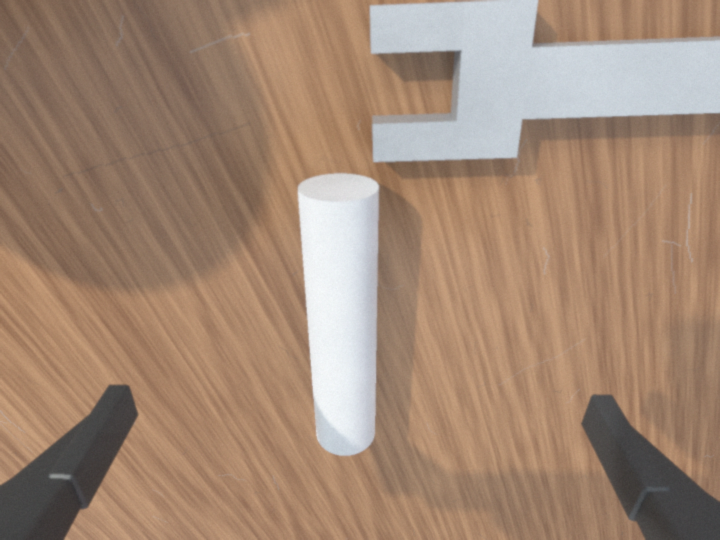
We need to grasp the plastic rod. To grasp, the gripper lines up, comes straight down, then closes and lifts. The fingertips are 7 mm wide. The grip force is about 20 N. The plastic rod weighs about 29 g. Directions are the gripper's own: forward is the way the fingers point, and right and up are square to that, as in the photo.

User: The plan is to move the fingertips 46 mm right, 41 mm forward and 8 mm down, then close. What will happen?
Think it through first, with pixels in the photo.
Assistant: Open fingertips: (341, 323) and (672, 330)
Their height above the table: 9 mm
Way in: a finger hits the plastic rod at (337, 336).
Answer: A finger hits the plastic rod on the way in.
